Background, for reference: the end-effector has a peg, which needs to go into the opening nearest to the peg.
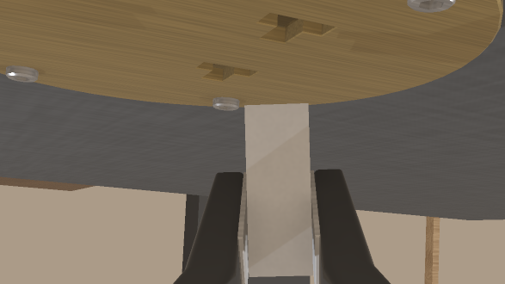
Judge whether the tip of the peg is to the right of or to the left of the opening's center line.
Left

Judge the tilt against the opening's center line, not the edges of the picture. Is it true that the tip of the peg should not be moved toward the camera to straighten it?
Yes

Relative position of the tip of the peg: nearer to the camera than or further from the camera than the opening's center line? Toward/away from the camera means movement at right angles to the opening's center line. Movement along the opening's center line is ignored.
Further

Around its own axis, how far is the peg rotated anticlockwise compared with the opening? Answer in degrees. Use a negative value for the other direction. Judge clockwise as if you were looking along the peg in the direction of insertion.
26.5

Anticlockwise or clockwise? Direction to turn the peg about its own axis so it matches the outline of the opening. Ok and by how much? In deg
26.5° clockwise

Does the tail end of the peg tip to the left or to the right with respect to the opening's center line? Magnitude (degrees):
4.2° right

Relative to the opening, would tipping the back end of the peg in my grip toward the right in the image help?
No

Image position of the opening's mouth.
(287, 31)

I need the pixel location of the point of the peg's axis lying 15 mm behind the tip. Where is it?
(279, 200)

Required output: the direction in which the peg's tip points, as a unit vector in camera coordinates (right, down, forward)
[-0.03, -1.00, 0.02]

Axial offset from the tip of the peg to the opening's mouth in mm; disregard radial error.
12 mm

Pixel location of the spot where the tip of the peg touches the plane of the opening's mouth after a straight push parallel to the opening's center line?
(280, 37)
